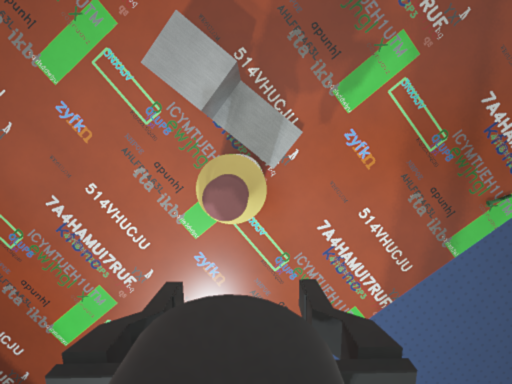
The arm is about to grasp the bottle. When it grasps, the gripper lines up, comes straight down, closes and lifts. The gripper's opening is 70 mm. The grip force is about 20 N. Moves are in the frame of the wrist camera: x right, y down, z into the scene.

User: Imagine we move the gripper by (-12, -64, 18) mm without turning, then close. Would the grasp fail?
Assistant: No

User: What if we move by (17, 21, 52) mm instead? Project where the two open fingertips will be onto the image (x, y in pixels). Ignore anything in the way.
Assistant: (223, 293) and (308, 291)

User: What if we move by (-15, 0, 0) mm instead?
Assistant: (160, 294) and (274, 292)

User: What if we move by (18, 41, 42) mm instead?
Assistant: (223, 323) and (312, 322)

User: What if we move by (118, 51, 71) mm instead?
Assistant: (337, 317) and (414, 316)

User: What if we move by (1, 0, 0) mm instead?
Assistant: (185, 294) and (300, 292)

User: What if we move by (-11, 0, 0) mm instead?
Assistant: (166, 294) and (280, 292)

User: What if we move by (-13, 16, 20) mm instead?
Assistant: (173, 305) and (274, 303)

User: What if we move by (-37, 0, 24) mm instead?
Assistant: (142, 279) and (240, 278)
